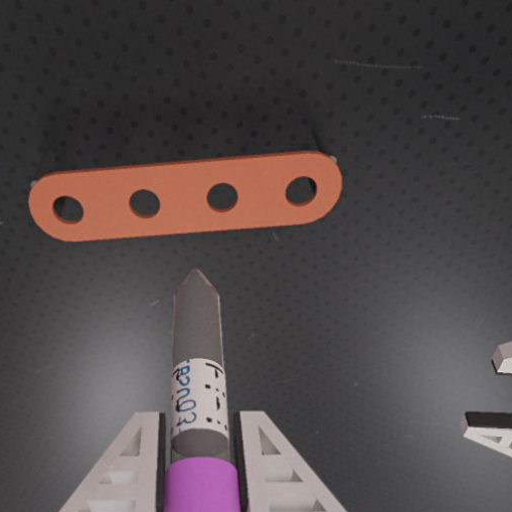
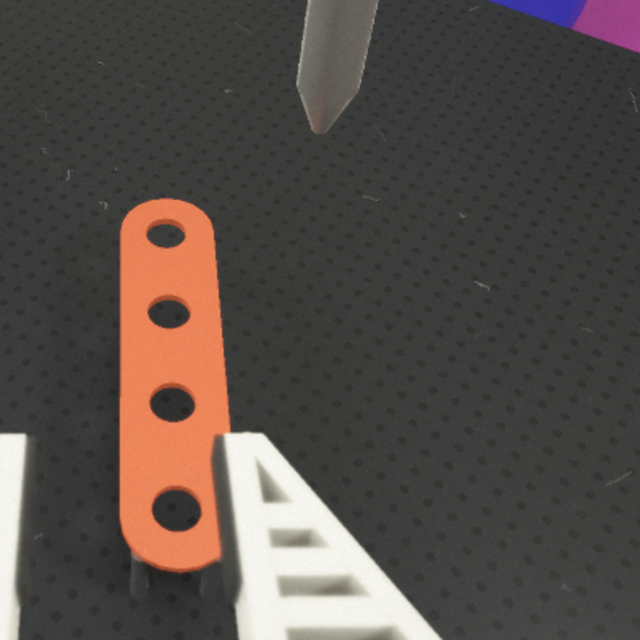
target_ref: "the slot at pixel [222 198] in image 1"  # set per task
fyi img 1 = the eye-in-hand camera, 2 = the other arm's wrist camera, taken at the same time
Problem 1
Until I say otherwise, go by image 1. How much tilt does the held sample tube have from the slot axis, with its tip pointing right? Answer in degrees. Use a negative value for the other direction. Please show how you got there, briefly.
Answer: Tip at (195, 273)
50 mm back along its center line: (199, 427)
If it were straight, that would be at (199, 419)
The difference has a component of 0.8 px left
At about 4.8 px/mm, that's 0.8 / 4.8 = 0.2 mm
Its tail end leans asin(0.2 / 50) = 0° that way
=> 0

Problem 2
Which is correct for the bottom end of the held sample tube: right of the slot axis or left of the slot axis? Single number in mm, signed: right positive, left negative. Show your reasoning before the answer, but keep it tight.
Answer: Tip at (195, 273), slot at (222, 198)
Gap along the axis ≈ 87.6 mm
Pushed straight in, it lands at (192, 137)
Its miss has a component of 25.8 px left
Scale that way ≈ 2.45 px/mm
Offset = 25.8 / 2.45 = 10.5 mm
=> -10.5

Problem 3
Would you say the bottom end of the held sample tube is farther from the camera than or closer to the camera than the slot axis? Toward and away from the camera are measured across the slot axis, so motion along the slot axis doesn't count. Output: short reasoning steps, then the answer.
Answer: Image 1: tip at (195, 273), slot at (222, 198)
Image 2: tip at (319, 129), slot at (172, 402)
Let g be the gap along the axis, d the offset away from image 1's camera, and s the offset to the right in image 1
s ≈ -10.5 mm
In image 1 it looks 18.1 mm out along the axis: 0.47 g + 0.88 d + 0.04 s = 18.1
In image 2 it looks 58.5 mm out along the axis: 0.54 g - 0.1 d - 0.84 s = 58.5
Solving: g = 87.3 mm, d = -25.6 mm
=> Closer

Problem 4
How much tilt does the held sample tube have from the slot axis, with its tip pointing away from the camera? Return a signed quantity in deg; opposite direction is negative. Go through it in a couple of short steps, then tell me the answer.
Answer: If it were straight, the held sample tube would be seen about 36° from end-on
It's seen about 39° from end-on
Its tail end leans 39 - 36 = 3° farther from the camera, so its tip points closer to the camera
=> -3
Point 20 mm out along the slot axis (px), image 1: (224, 223)
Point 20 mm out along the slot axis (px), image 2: (176, 362)
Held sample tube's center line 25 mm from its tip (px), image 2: (340, 14)
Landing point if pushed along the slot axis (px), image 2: (259, 371)
